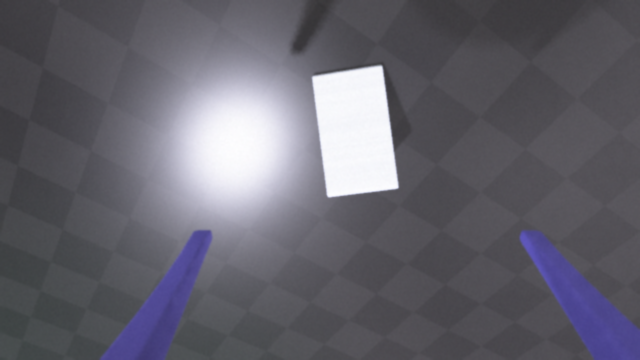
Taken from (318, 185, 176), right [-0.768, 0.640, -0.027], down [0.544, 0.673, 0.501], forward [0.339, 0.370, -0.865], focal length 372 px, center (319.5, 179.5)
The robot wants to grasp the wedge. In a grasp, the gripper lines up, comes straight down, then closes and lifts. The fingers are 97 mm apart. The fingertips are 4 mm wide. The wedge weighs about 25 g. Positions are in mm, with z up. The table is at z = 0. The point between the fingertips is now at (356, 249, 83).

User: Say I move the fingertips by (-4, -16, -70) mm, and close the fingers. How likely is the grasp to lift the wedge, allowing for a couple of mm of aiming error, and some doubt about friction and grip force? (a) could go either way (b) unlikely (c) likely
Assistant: b
